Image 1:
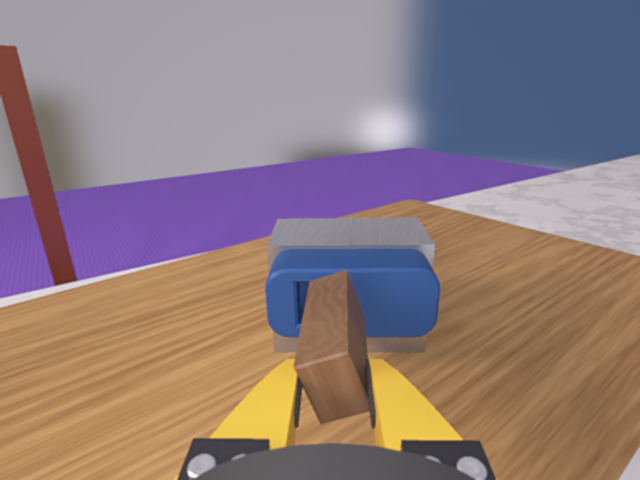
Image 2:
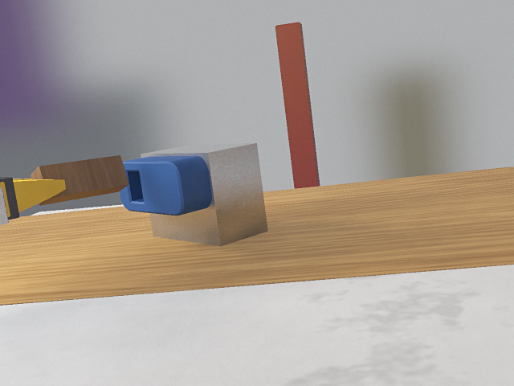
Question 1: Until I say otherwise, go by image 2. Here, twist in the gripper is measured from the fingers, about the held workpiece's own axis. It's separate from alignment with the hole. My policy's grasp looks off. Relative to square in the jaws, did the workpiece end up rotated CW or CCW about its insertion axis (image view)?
CCW
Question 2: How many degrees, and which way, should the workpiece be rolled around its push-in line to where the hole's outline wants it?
20° clockwise.
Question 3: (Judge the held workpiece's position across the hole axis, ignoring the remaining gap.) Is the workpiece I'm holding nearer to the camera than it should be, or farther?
It's nearer than it should be.
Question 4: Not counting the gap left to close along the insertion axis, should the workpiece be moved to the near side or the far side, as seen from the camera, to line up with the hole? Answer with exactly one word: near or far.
far
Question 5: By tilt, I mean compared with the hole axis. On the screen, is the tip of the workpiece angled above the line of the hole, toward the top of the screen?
No
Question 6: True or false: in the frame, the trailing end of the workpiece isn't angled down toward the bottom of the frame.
True
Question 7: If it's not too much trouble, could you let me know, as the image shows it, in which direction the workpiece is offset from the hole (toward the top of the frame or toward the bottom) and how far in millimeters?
Toward the top of the frame, 12 mm
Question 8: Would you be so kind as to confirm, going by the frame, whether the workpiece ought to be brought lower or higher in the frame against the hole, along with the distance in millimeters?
Lower, 12 mm
